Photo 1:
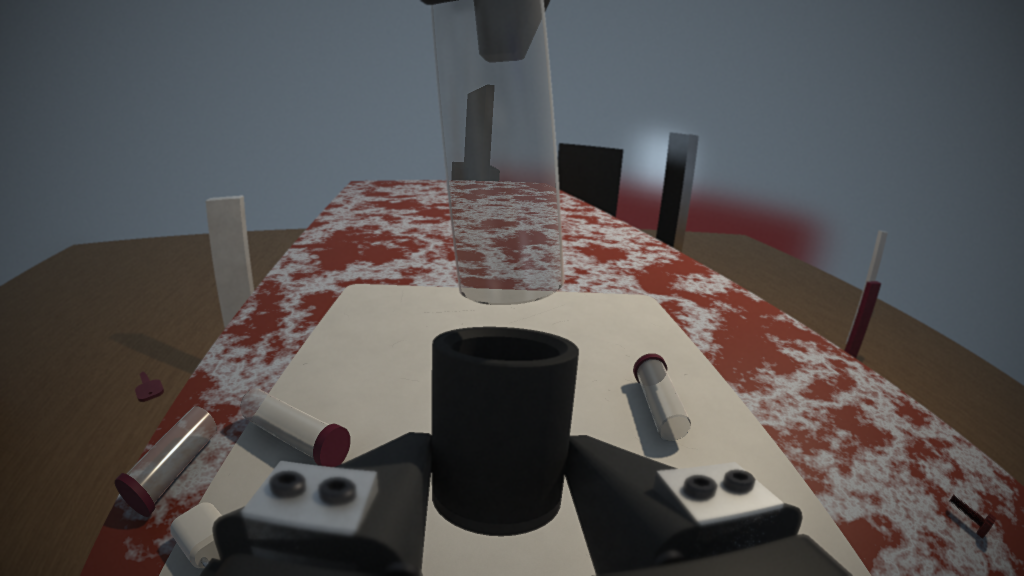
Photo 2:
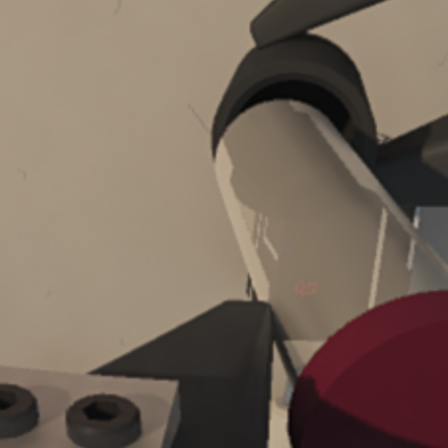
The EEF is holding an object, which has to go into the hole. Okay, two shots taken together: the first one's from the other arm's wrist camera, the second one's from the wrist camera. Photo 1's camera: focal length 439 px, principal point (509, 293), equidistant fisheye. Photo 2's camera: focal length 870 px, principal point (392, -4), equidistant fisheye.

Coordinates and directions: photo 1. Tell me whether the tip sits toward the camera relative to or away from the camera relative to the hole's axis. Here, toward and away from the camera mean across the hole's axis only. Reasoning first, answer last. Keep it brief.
Photo 1: tip at (511, 288), hole at (505, 342)
Photo 2: tip at (279, 161), hole at (294, 143)
Let g be the gap along the axis, d the offset away from photo 1's camera, and s the offset to the right in photo 1
s ≈ 0.6 mm
In photo 1 it looks 13.2 mm out along the axis: 0.97 g + 0.25 d = 13.2
In photo 2 it looks -2.7 mm across the axis (right is positive): -0.93 d - 0.36 s = -2.7
Solving: g = 12.9 mm, d = 2.7 mm
=> Away
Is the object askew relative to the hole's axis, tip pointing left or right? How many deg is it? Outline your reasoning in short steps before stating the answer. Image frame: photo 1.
Tip at (511, 288)
50 mm back along its center line: (493, 76)
If it were straight, that would be at (524, 85)
The difference has a component of 30.1 px left
At about 4.29 px/mm, that's 30.1 / 4.29 = 7.0 mm
Its back end leans asin(7.0 / 50) = 8° that way, so its tip points right
=> Right, 8 degrees
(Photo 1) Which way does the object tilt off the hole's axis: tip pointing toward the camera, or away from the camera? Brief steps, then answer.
If it were straight, the object would be seen about 83° from end-on
It's seen about 72° from end-on
Its back end leans 83 - 72 = 11° toward the camera, so its tip points away from the camera
=> Away
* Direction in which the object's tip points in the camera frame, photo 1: [0.08, 0.94, 0.33]
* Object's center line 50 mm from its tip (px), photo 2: (345, 280)
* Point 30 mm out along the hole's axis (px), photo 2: (291, 186)
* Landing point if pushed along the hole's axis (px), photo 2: (281, 143)
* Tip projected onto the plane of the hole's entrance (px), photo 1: (508, 340)
